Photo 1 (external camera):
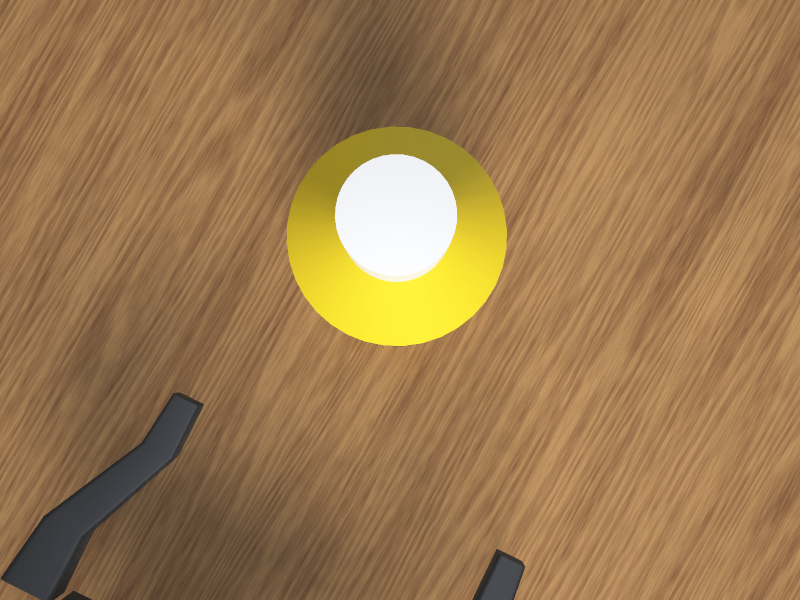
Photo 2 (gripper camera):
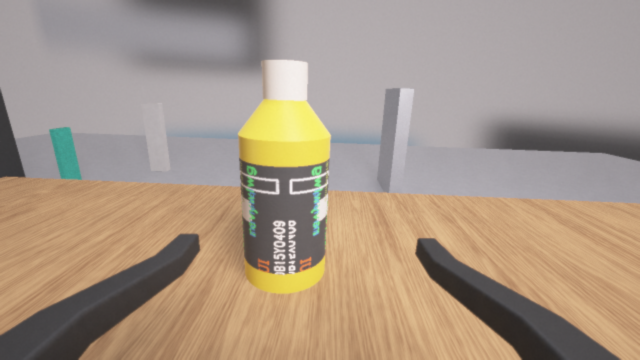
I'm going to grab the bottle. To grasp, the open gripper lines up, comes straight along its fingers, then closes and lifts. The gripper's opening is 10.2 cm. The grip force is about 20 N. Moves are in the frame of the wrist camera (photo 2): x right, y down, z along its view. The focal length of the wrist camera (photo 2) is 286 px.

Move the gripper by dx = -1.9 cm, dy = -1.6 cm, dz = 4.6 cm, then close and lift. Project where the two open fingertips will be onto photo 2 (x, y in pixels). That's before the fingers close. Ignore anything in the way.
(199, 201) and (361, 205)

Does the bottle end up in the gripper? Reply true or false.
false

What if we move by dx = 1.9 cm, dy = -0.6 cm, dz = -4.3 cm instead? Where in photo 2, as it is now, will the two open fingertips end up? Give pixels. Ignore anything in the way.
(201, 255) and (516, 260)

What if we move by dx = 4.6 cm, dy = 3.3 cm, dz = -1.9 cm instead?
(295, 335) and (545, 337)
